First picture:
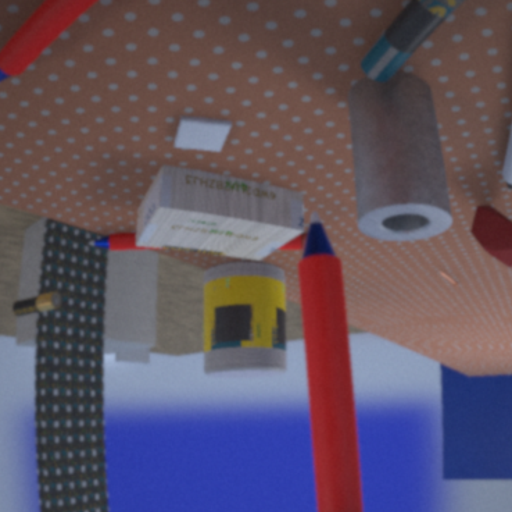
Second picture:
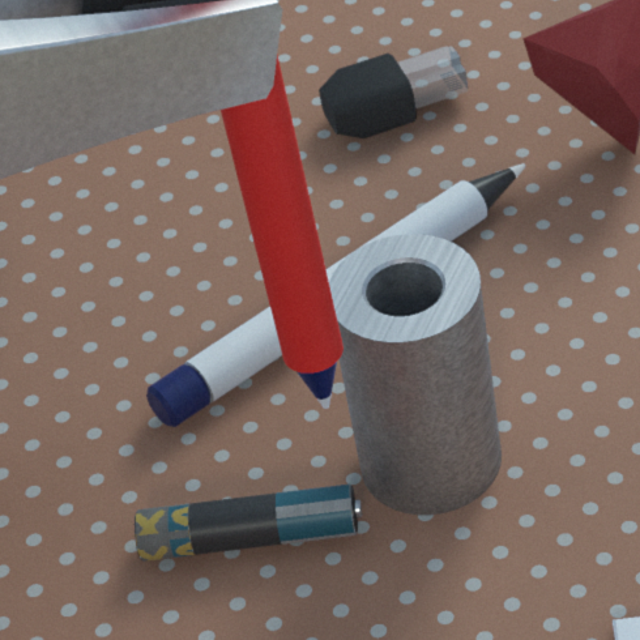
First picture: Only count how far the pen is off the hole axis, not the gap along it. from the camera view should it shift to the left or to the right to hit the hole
to the right

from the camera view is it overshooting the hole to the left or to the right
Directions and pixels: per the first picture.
to the left

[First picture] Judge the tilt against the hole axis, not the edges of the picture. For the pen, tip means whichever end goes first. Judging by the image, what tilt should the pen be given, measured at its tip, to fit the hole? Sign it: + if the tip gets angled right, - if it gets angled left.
3°

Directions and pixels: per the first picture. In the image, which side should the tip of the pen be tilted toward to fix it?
Right

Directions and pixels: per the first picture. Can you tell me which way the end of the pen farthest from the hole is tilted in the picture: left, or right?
Right

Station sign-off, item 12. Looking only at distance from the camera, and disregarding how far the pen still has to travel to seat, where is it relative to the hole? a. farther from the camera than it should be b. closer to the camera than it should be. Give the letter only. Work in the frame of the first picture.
b
